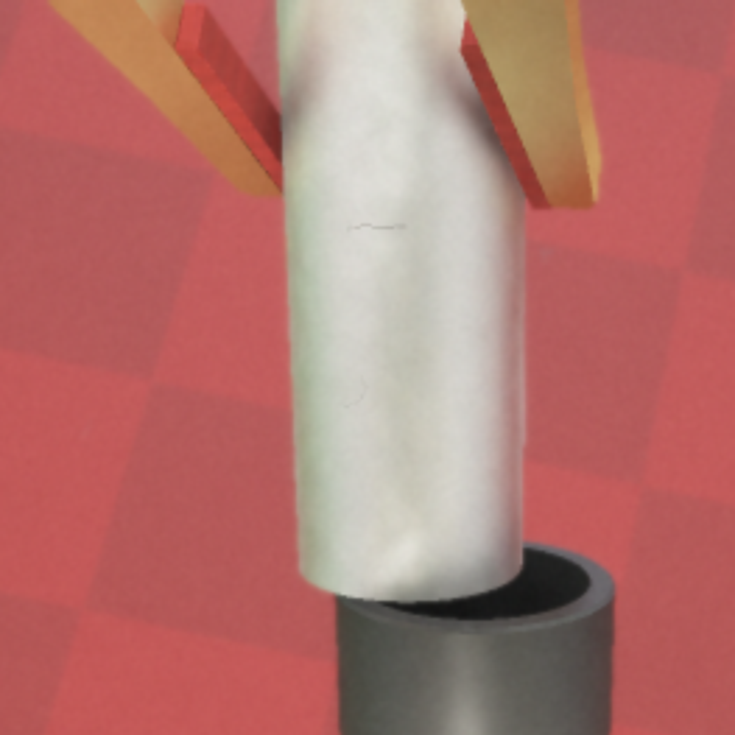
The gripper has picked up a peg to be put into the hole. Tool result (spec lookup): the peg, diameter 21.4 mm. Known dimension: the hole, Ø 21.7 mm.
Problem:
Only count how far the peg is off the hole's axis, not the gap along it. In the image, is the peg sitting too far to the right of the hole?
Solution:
No
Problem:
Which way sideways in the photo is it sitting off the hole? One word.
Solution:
left
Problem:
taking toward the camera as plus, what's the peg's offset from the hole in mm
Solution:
-4.3 mm
